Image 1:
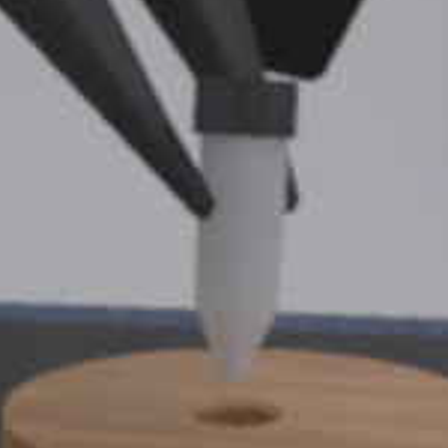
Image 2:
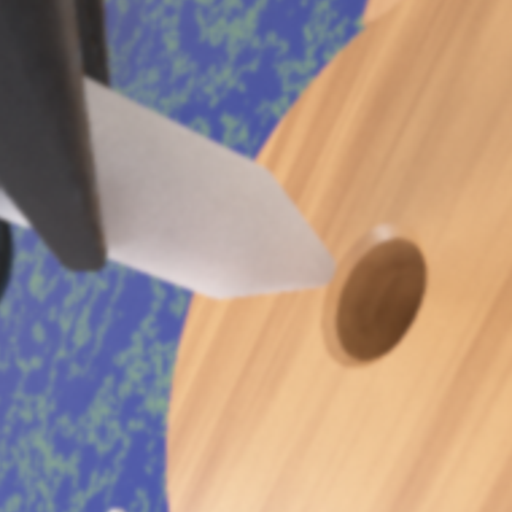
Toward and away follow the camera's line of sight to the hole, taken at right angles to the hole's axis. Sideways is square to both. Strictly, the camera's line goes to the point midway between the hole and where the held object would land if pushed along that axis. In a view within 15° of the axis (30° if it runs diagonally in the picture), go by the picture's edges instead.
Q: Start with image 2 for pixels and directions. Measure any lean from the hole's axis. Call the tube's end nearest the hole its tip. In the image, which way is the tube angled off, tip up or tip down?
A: Tip up

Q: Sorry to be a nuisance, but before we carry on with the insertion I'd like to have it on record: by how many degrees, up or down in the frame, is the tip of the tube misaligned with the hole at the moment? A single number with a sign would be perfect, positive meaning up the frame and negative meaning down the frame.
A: +1.6°

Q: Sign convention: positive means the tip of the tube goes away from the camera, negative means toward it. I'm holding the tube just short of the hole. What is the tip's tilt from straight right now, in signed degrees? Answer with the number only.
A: 2.3

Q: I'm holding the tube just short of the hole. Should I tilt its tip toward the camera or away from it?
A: Toward the camera.

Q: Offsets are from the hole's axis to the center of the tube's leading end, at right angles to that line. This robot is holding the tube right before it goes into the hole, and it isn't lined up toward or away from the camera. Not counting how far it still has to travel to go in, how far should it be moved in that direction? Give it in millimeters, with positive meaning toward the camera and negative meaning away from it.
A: +2 mm

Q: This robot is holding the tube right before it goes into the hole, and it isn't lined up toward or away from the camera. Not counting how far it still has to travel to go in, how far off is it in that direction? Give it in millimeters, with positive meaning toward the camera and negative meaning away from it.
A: -2 mm

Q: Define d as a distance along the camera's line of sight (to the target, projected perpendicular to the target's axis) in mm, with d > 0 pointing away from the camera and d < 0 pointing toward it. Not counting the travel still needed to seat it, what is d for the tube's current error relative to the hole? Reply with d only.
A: 2
